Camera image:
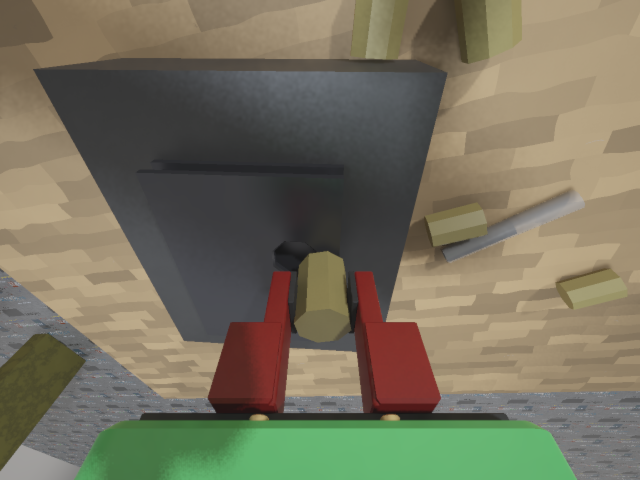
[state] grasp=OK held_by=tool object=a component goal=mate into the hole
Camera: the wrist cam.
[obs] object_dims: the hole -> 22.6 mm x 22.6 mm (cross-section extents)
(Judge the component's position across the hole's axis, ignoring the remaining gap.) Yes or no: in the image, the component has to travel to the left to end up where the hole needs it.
Yes

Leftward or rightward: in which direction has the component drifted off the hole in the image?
Rightward

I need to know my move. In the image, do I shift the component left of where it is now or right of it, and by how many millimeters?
Left of it, 14 mm

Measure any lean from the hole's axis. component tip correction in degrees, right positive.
4

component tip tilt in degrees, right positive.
-4
